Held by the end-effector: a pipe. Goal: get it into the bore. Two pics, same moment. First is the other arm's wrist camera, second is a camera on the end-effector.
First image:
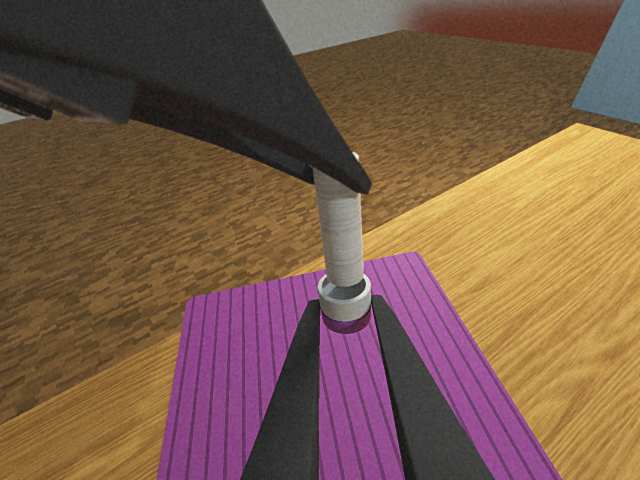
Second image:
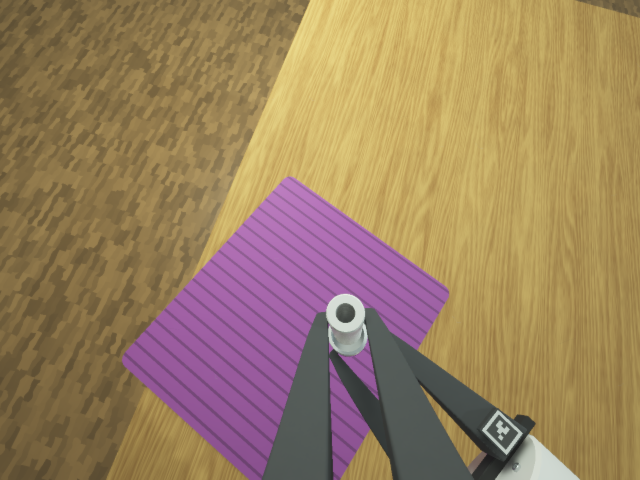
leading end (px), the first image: (344, 274)
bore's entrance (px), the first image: (343, 284)
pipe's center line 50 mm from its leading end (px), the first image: (337, 183)
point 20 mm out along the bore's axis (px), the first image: (340, 253)
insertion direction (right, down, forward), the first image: [0.11, 0.85, 0.52]
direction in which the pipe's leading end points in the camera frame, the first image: [0.11, 0.85, 0.52]
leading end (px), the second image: (347, 330)
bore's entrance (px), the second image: (347, 334)
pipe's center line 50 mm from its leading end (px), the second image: (345, 317)
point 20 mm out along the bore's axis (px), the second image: (347, 330)
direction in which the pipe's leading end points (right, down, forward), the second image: [0.10, 0.42, 0.90]
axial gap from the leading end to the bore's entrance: 5.5 mm
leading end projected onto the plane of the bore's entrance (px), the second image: (347, 331)
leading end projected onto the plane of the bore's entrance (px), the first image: (345, 282)
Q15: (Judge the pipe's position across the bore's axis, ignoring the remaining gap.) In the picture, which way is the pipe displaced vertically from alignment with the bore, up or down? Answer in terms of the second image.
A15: Up
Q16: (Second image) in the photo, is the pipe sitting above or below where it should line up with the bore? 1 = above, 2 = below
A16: 1
